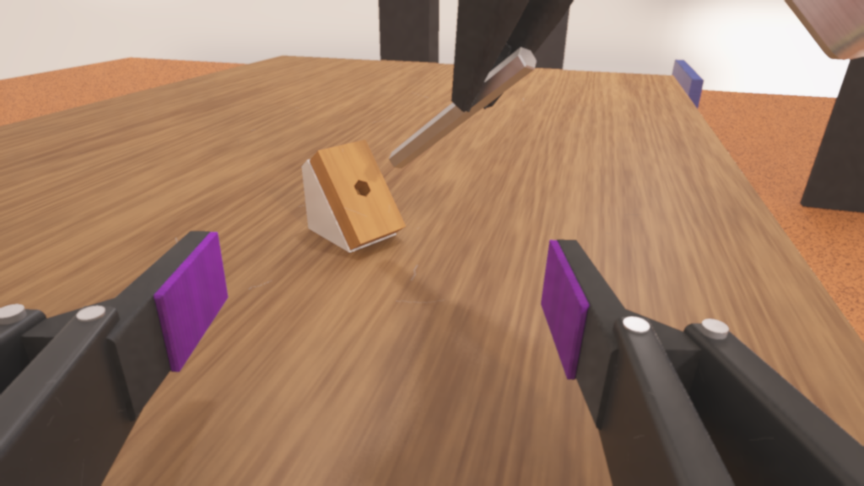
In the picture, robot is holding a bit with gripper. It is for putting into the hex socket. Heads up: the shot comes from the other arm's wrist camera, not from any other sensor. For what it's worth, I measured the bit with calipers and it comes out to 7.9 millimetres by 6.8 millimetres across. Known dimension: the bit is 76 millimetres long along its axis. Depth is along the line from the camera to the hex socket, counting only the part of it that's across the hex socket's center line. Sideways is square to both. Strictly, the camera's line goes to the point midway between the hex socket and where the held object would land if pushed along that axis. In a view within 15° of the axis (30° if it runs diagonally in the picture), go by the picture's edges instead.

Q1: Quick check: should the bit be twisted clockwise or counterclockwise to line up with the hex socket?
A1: clockwise
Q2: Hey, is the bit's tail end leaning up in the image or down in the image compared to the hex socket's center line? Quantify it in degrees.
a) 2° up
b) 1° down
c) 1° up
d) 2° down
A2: d
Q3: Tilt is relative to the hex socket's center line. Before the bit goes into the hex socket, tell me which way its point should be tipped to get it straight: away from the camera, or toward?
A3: Away
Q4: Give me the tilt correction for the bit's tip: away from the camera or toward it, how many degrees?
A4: Away from the camera, 2°
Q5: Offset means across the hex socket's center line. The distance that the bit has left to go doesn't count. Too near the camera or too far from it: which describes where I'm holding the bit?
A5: Too far from it.
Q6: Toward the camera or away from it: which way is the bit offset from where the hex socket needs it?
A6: Away
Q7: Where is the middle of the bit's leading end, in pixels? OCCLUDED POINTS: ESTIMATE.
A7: (396, 160)
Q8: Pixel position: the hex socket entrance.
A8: (362, 188)
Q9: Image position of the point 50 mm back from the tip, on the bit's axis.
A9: (473, 100)
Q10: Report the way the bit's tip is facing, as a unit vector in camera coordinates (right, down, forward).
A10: [-0.58, 0.29, 0.76]
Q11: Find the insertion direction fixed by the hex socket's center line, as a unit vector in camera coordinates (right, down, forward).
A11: [-0.54, 0.30, 0.79]
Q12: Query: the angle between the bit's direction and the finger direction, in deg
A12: 29°
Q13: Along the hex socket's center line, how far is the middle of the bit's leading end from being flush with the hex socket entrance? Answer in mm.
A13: 25.6 mm
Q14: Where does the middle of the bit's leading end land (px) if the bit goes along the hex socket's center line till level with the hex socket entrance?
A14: (368, 184)
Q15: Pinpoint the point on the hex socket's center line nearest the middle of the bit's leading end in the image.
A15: (390, 164)
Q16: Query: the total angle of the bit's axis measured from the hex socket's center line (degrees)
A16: 2°
